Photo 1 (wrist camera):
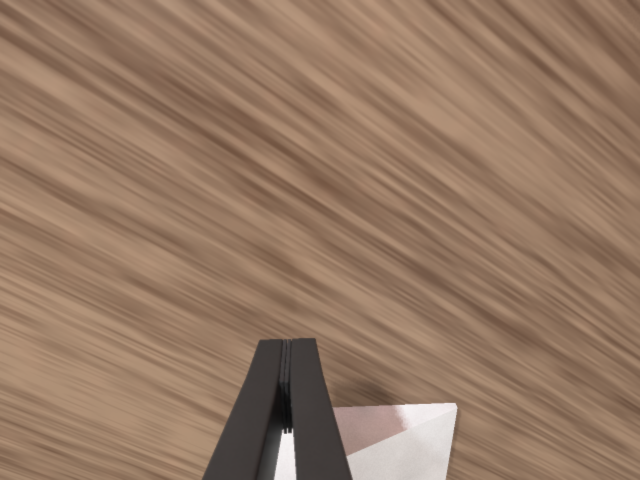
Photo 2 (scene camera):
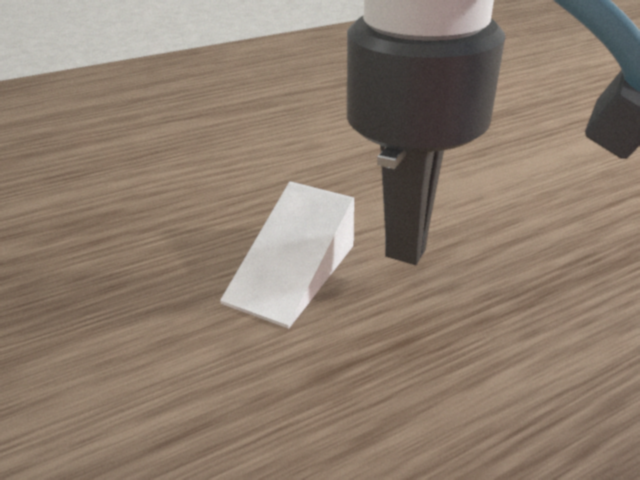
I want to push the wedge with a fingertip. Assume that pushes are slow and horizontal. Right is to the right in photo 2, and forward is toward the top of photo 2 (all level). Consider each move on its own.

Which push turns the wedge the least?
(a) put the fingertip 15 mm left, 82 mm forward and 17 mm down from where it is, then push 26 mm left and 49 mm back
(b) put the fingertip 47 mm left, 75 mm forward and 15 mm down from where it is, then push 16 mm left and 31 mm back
(b)

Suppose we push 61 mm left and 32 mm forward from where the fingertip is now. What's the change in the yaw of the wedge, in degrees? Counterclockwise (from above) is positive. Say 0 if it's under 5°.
9

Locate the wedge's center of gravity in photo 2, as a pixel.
[299, 245]

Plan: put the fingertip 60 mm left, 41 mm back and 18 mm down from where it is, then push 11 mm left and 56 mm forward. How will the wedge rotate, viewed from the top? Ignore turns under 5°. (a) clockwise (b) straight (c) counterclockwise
a

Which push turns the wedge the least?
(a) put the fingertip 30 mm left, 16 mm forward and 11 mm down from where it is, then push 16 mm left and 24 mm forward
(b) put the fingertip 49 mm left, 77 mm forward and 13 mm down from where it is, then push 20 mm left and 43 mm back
(b)

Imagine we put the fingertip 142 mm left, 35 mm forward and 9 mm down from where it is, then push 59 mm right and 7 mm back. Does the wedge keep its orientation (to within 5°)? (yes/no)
yes

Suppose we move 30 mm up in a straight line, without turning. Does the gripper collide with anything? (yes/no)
no

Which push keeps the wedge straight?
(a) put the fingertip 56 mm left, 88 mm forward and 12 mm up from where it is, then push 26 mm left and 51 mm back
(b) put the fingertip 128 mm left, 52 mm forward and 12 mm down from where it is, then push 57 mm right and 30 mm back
(b)

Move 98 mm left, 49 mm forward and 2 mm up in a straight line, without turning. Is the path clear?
No

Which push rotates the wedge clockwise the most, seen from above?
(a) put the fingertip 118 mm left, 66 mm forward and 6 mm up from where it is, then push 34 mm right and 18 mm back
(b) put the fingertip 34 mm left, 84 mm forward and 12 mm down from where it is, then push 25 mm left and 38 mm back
(a)

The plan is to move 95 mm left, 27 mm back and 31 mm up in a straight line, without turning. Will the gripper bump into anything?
No
